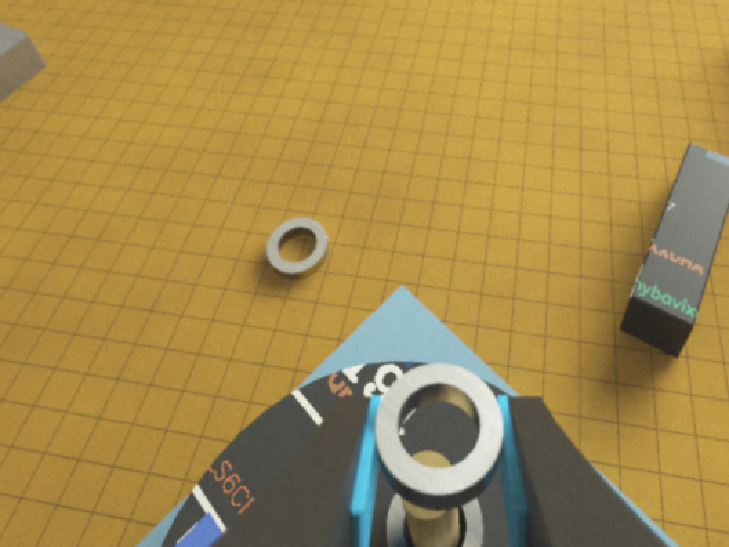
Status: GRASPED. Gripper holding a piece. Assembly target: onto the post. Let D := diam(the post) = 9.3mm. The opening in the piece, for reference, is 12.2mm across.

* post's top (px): (427, 484)
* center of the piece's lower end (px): (439, 441)
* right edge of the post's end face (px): (456, 483)
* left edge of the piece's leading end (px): (377, 441)
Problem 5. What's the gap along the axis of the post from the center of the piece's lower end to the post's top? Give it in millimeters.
Can't tell exactly when looking along the axis: probably 4 to 18 mm. A look from the side would help.
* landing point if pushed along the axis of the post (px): (441, 467)
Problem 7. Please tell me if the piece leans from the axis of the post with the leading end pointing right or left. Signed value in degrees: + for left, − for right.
+1.9
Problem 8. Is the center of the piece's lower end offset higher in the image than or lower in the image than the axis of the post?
higher
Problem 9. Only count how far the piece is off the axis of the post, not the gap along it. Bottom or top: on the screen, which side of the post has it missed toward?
top
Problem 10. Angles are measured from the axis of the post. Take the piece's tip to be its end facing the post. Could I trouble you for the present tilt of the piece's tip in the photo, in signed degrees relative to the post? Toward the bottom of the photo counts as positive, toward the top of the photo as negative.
+12.4°
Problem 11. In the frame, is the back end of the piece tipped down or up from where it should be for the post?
up
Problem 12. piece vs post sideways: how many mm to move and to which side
2.3 mm, left
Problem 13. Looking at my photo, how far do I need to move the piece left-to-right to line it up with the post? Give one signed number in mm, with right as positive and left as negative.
-2.3 mm
